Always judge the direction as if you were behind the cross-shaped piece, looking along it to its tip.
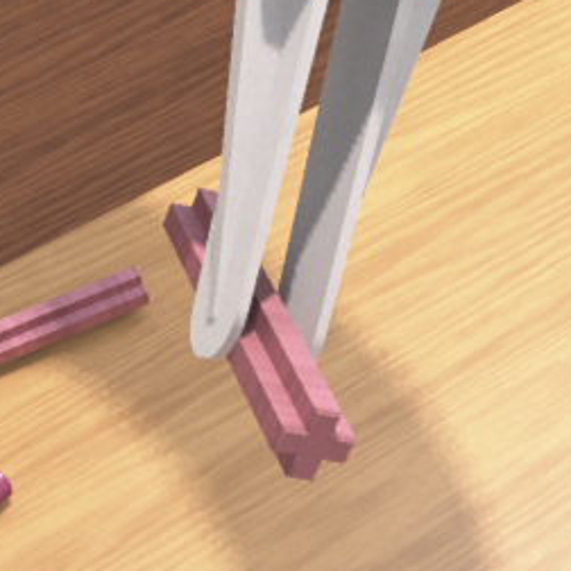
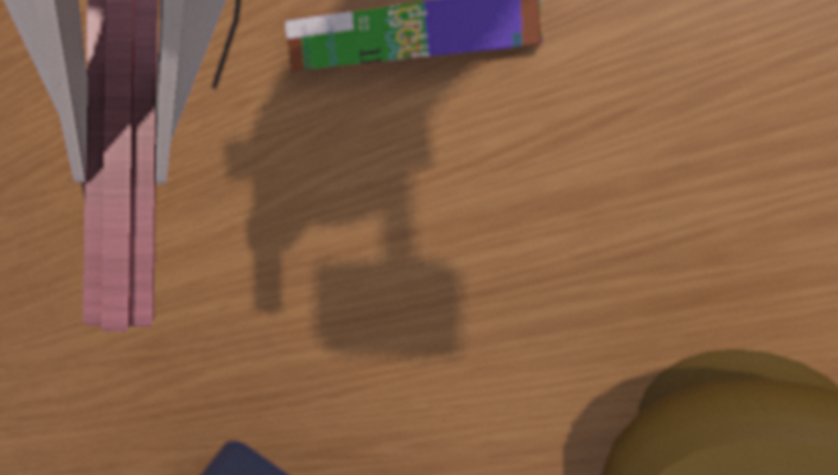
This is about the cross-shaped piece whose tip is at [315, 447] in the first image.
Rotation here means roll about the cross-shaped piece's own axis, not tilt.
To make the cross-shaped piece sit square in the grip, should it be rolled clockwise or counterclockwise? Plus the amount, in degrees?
counterclockwise, 5°

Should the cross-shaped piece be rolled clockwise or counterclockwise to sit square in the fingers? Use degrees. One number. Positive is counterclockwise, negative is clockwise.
5
